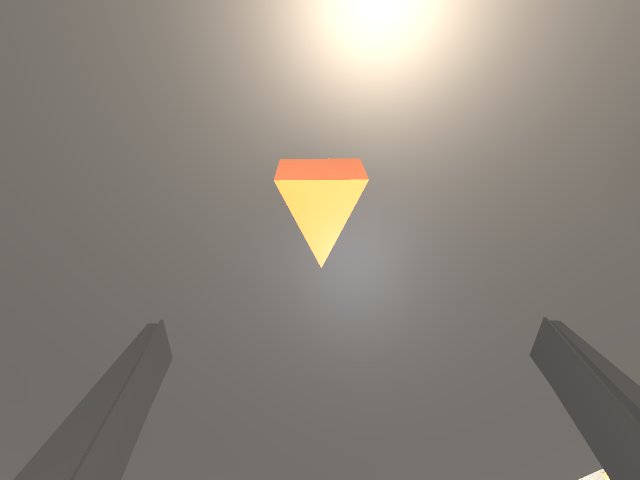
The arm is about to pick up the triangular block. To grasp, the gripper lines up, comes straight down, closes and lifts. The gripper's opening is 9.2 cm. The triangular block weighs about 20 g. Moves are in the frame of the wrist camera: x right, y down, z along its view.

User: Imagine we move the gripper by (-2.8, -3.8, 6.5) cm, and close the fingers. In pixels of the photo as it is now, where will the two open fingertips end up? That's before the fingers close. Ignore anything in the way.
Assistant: (165, 207) and (380, 207)

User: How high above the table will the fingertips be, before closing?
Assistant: 2.0 cm

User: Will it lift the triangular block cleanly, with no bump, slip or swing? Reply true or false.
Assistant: true

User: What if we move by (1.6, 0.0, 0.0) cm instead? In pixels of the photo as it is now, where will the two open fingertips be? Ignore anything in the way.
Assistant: (233, 339) and (599, 336)

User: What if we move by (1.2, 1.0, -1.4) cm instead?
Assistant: (199, 405) and (634, 400)
